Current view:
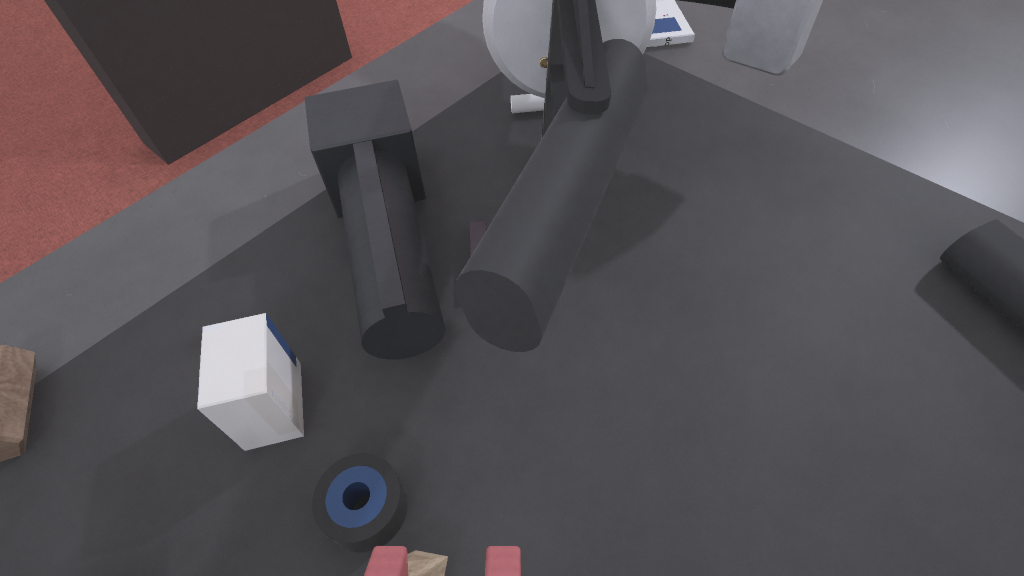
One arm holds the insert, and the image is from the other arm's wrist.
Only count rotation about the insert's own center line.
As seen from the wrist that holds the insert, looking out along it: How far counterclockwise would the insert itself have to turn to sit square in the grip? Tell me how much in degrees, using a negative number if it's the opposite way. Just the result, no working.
17

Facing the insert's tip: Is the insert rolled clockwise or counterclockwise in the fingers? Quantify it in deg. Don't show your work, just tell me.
17° counterclockwise

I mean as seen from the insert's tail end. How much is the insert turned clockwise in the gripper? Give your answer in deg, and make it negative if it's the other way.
17

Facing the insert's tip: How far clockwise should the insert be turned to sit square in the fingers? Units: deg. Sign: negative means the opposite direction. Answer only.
17
